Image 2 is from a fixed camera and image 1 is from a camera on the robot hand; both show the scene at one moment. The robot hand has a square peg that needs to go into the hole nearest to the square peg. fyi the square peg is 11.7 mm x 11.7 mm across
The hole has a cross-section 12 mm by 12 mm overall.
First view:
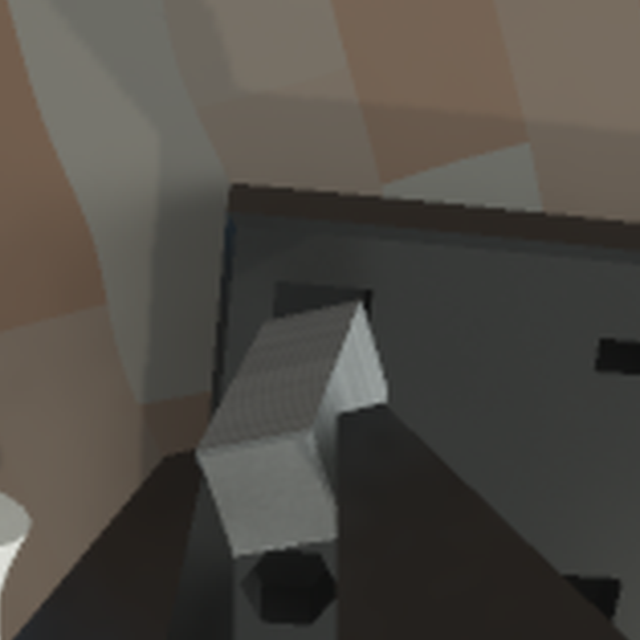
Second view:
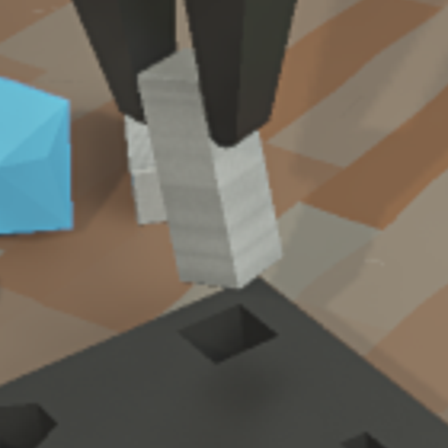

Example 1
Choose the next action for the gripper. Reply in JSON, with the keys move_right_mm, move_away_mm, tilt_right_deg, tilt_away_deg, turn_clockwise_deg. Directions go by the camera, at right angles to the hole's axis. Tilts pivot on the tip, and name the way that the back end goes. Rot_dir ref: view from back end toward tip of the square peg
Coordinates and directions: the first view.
{"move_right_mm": -0.8, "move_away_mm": 1.7, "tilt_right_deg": 10, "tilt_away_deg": 2, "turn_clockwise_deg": 23}
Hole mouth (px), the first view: (319, 330)
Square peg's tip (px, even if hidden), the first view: (327, 354)
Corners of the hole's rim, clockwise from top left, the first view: (275, 281), (373, 289), (362, 378), (267, 369)
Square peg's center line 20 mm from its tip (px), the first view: (297, 428)
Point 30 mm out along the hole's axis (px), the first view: (324, 442)
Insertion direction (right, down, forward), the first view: [0.00, -0.39, 0.92]
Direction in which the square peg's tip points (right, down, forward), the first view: [0.18, -0.37, 0.91]
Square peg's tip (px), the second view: (232, 271)
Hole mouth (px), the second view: (227, 333)
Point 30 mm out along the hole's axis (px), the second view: (209, 172)
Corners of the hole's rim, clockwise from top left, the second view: (176, 331), (239, 303), (279, 335), (215, 364)
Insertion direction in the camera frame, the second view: [0.05, 0.89, 0.45]
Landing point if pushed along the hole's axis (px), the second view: (238, 330)
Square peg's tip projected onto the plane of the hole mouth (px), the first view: (325, 317)

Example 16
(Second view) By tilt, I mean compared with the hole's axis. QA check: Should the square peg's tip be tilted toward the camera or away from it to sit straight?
The tip should be tilted 9° away from the camera.

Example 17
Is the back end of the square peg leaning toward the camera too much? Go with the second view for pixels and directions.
No
